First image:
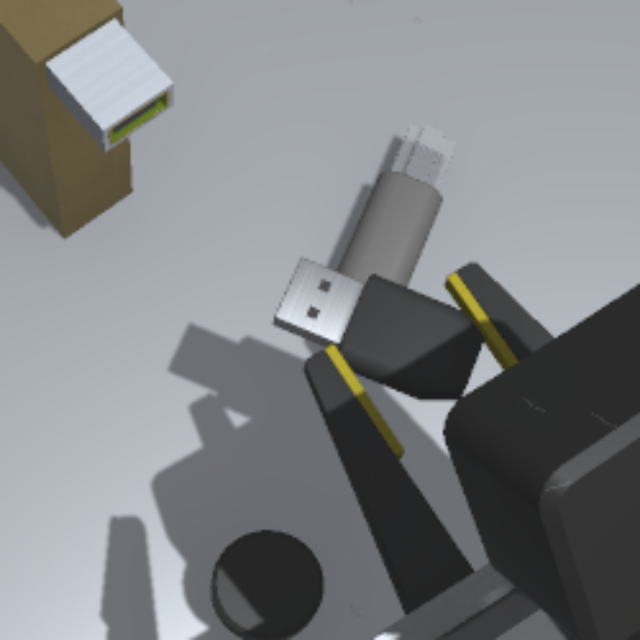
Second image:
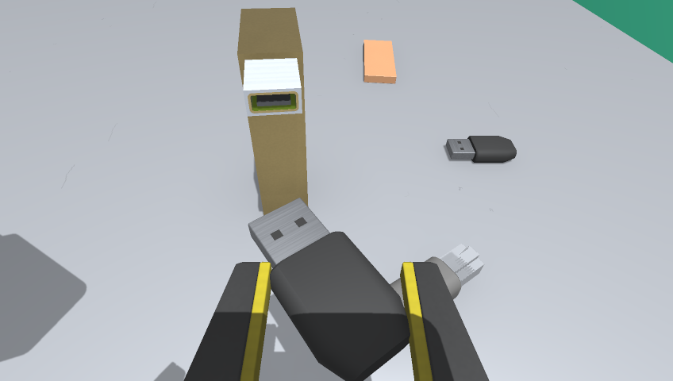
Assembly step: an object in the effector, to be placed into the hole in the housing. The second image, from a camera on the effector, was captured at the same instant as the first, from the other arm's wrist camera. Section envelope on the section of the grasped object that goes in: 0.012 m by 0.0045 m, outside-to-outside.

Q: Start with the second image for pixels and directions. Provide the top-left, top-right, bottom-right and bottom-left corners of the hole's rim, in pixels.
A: (249, 95), (295, 93), (296, 108), (252, 111)
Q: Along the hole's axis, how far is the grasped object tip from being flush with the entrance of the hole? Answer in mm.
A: 42.3 mm
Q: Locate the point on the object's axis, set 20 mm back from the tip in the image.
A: (331, 290)
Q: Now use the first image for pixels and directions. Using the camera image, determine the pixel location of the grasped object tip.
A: (286, 290)
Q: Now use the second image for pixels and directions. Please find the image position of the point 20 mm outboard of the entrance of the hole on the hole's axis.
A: (276, 147)
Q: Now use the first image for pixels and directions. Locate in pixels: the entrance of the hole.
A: (139, 117)
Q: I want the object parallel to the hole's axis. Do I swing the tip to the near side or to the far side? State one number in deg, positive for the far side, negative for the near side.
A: 10
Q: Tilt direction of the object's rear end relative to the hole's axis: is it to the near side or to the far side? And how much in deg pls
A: 10° to the far side
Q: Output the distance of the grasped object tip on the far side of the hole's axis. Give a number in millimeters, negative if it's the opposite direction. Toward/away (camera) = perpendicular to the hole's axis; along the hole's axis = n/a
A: -0.3
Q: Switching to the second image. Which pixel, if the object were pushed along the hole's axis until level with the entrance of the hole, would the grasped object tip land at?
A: (270, 102)
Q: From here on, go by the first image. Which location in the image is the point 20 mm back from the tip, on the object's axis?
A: (395, 336)
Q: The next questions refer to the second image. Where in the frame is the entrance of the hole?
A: (273, 102)
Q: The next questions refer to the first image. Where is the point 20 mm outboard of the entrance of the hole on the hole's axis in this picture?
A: (208, 196)
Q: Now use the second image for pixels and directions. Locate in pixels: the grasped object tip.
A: (275, 216)
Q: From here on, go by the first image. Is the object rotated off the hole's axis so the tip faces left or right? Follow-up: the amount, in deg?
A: 25° left
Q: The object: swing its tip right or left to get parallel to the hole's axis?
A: right
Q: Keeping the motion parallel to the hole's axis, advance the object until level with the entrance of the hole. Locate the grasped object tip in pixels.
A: (135, 120)
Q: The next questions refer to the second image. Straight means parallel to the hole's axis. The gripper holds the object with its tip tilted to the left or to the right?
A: The tip is tilted to the left.
